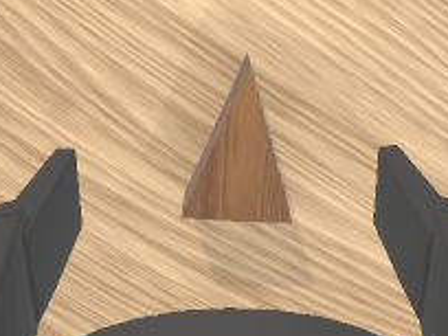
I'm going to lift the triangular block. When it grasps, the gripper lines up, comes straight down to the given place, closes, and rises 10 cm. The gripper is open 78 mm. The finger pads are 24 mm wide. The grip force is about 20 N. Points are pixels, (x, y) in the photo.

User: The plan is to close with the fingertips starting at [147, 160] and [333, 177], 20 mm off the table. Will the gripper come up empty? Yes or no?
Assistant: No
